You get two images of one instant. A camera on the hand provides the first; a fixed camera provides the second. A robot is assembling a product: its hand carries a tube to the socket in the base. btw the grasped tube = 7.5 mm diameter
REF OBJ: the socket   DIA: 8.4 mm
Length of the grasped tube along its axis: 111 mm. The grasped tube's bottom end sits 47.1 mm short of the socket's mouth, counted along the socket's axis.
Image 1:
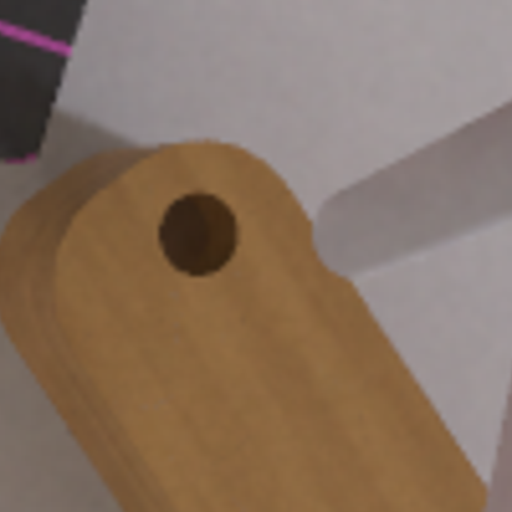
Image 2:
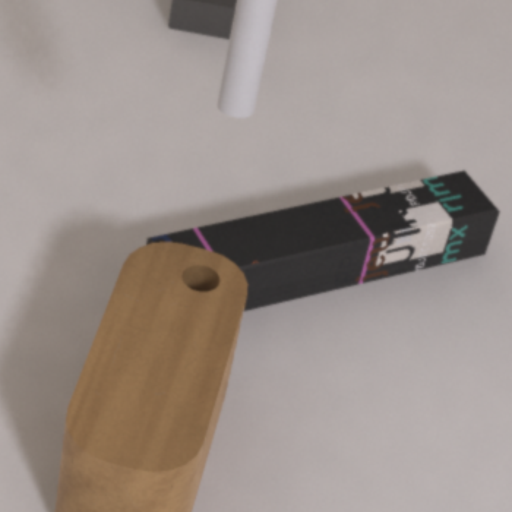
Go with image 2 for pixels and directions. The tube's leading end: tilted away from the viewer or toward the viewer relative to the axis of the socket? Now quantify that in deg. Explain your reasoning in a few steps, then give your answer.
If it were straight, the tube would be seen about 53° from end-on
It's seen about 61° from end-on
Its rear end leans 61 - 53 = 8° away from the viewer, so its leading end points toward the viewer
=> 8° toward
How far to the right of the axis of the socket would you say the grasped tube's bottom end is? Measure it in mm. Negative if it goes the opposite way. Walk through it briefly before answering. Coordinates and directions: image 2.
Leading end at (235, 108), socket at (200, 278)
Gap along the axis ≈ 47.1 mm
Pushed straight in, it lands at (203, 279)
Its miss has a component of 2.7 px to the right
Scale that way ≈ 4.61 px/mm
Offset = 2.7 / 4.61 = 0.6 mm
=> 0.6
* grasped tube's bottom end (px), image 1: (355, 234)
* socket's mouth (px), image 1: (198, 234)
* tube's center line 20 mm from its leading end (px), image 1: (418, 205)
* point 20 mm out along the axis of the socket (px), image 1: (255, 235)
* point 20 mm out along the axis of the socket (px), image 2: (213, 209)
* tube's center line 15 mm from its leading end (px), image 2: (249, 40)
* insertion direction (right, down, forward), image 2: [-0.09, 0.73, 0.67]
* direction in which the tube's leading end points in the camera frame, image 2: [-0.12, 0.82, 0.56]
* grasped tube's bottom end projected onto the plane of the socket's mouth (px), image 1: (204, 231)
